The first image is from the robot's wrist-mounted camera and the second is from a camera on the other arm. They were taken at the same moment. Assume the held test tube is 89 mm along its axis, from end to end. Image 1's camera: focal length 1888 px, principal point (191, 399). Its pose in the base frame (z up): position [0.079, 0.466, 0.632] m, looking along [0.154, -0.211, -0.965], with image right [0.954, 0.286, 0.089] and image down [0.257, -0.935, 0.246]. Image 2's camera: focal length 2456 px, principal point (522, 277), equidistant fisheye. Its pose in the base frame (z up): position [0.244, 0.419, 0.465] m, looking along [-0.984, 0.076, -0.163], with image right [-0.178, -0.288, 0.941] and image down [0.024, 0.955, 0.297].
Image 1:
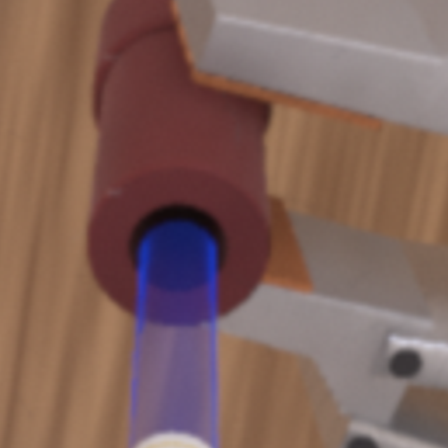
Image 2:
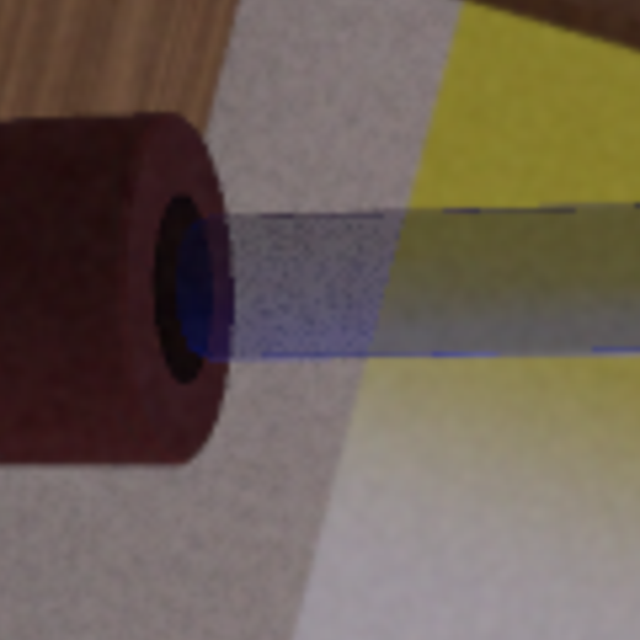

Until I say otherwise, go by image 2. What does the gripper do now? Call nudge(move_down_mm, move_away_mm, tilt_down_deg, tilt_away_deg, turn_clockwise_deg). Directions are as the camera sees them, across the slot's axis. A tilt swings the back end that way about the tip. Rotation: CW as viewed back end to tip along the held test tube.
nudge(0.0, 0.0, 0, 0, 0)

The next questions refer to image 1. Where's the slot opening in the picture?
(178, 248)

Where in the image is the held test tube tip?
(178, 251)

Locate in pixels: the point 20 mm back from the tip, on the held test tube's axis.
(176, 341)

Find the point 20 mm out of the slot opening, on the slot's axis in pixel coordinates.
(176, 337)

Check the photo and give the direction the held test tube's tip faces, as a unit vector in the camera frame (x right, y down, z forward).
[0.01, -0.53, 0.85]

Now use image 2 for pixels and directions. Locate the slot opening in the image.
(183, 288)

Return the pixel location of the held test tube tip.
(196, 288)

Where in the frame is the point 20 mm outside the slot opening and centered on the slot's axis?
(518, 281)

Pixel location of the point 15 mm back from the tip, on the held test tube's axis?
(446, 283)

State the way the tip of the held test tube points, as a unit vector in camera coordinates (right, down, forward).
[-0.98, 0.02, 0.18]

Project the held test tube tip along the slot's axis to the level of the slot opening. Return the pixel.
(183, 288)

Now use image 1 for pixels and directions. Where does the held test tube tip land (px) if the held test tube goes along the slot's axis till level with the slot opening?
(178, 248)
